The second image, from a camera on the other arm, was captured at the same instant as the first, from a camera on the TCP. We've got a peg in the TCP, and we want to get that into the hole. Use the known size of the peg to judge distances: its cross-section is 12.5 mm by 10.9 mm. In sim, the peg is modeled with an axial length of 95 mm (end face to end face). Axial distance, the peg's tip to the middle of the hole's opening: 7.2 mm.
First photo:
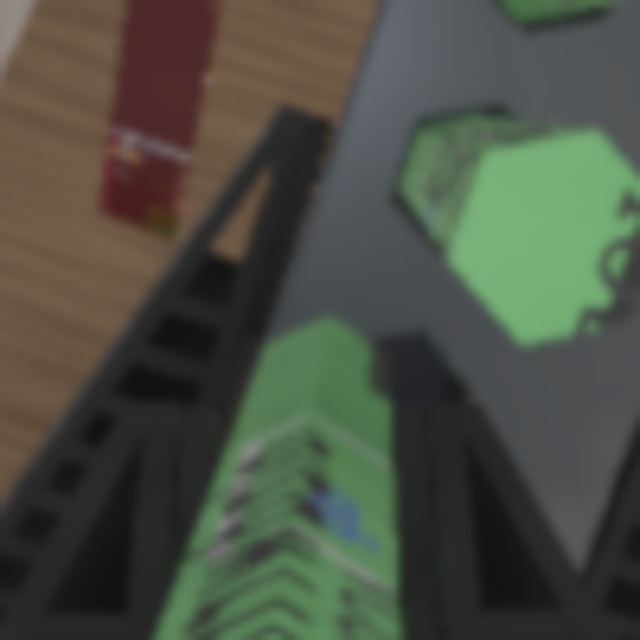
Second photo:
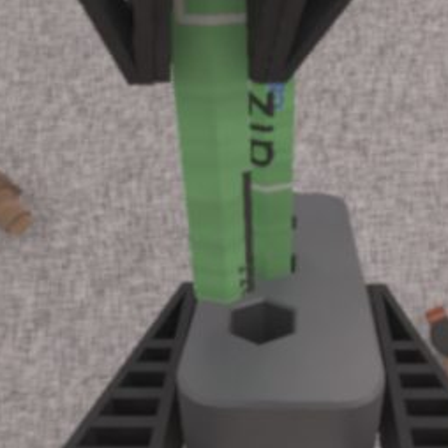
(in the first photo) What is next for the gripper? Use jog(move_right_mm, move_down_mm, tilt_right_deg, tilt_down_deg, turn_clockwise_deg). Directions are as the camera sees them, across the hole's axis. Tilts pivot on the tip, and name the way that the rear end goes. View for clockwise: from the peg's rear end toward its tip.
jog(6.6, 3.2, 1, -1, 15)
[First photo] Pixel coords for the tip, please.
(324, 383)
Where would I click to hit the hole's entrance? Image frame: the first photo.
(395, 405)
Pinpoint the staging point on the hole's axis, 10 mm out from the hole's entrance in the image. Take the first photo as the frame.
(398, 424)
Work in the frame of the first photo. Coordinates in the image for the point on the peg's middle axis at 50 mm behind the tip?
(303, 521)
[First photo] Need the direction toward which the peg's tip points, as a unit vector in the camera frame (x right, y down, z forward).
[0.03, -0.14, 0.99]
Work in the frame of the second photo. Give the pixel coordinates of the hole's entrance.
(261, 319)
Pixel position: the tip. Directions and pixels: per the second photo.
(223, 284)
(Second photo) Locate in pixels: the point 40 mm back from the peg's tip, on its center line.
(208, 64)
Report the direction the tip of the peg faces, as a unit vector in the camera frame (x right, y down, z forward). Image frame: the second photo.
[-0.02, 0.86, 0.51]
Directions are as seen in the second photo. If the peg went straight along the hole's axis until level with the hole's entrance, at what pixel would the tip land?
(225, 315)
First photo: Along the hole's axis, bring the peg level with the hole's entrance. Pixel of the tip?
(325, 372)
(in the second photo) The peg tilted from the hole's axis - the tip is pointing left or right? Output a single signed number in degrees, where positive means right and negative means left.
1
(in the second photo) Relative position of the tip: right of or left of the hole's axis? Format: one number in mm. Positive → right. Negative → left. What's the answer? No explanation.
-7.2
